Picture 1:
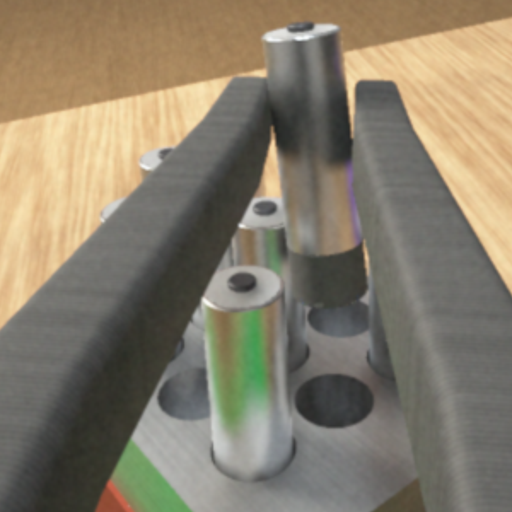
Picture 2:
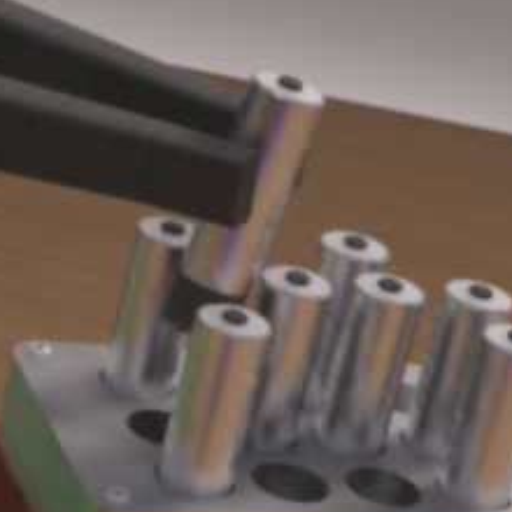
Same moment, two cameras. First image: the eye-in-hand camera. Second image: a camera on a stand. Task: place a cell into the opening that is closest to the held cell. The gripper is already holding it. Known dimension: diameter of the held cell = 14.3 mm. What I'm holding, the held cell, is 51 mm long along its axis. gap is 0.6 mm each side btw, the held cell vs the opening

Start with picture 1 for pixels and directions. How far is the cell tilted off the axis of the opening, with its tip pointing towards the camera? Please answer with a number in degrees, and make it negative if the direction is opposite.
6
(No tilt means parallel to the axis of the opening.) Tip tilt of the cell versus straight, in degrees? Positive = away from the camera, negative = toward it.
-6°
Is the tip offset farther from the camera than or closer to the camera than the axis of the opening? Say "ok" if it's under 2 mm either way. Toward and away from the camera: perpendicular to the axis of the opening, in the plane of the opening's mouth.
ok
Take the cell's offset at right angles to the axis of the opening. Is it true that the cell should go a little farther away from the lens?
No
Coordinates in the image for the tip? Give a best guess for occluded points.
[330, 291]
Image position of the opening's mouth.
[334, 399]
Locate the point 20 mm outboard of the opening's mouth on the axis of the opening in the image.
[330, 309]
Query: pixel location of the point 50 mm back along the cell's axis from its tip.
[301, 30]
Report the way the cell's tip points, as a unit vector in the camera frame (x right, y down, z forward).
[0.12, 0.98, 0.16]
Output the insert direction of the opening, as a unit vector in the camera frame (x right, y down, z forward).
[0.05, 0.96, 0.27]
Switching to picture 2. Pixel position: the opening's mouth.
[165, 428]
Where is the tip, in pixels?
[196, 324]
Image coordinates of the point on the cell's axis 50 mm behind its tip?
[289, 87]
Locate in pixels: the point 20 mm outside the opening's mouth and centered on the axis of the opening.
[187, 336]
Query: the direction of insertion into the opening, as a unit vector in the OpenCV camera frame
[-0.20, 0.88, 0.43]
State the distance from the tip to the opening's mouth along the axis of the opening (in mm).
23 mm
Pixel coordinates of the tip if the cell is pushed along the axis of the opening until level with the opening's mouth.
[171, 431]
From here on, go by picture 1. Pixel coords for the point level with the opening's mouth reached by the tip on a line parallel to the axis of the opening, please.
[334, 395]
